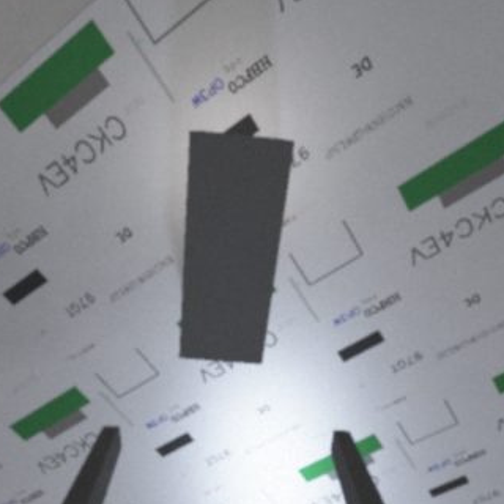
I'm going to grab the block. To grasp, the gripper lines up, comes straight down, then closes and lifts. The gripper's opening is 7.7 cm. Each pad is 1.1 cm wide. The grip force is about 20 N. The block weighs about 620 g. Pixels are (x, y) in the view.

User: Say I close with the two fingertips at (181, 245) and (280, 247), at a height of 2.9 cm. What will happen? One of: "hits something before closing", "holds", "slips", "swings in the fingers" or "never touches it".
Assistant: holds
